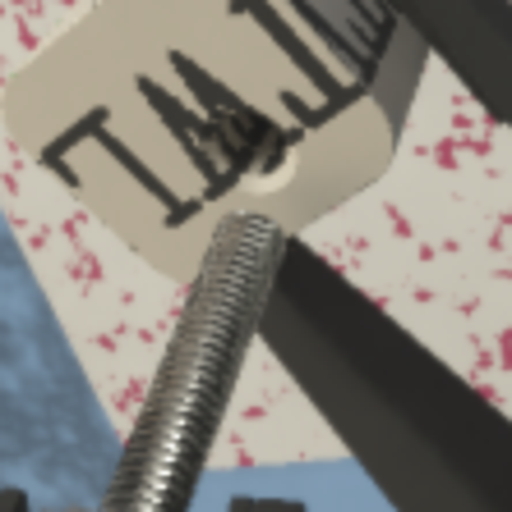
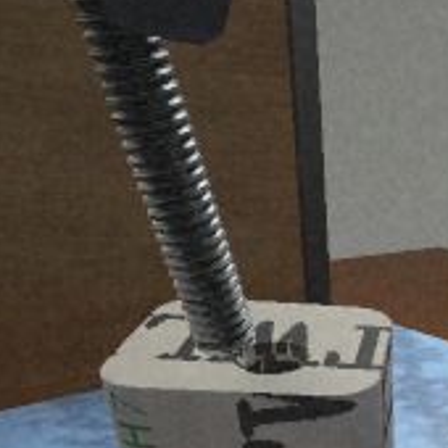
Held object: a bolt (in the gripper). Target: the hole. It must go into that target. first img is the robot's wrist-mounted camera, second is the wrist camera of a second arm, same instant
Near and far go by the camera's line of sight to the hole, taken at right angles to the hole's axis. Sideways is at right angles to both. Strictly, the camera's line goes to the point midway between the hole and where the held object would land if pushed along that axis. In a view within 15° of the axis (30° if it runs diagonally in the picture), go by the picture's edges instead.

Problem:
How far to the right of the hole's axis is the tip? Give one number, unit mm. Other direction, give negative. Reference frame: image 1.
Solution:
4.4
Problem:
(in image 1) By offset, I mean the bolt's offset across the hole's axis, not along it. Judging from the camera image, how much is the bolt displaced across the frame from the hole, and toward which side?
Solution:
4.4 mm toward the right
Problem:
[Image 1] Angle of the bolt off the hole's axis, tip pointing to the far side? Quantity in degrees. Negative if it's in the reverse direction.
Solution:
-9
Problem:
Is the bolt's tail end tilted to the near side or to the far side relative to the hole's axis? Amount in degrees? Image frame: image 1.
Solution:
9° to the far side
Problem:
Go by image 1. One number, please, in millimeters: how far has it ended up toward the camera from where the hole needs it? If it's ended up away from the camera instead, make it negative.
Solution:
-6.2 mm
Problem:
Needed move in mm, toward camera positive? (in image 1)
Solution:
6.2 mm
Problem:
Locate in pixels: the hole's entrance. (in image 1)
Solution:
(248, 151)
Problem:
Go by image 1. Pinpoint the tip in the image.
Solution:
(252, 233)
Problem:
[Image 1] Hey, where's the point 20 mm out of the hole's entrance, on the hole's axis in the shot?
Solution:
(197, 247)
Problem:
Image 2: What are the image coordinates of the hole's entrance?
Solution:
(272, 357)
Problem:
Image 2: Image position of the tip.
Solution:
(227, 341)
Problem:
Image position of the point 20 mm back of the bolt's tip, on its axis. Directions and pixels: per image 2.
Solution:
(177, 194)
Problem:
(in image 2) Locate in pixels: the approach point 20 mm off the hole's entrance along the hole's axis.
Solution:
(257, 220)
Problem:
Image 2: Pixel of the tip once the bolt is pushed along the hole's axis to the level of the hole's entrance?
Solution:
(232, 376)
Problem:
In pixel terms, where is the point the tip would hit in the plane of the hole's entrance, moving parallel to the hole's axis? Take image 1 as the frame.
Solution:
(264, 209)
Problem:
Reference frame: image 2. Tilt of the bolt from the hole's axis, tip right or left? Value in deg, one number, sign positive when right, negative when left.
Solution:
9
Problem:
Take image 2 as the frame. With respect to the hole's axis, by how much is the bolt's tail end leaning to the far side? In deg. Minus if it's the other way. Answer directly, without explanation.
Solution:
-4
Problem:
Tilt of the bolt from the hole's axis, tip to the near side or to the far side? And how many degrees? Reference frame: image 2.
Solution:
4° to the far side
